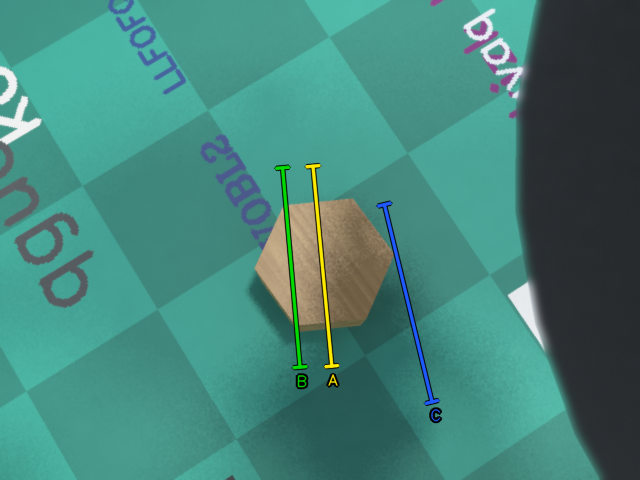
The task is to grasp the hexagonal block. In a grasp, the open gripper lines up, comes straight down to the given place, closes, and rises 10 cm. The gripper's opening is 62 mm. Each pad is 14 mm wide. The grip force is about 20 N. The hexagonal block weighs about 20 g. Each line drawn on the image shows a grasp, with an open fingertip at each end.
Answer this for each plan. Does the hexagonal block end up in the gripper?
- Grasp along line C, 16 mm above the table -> No.
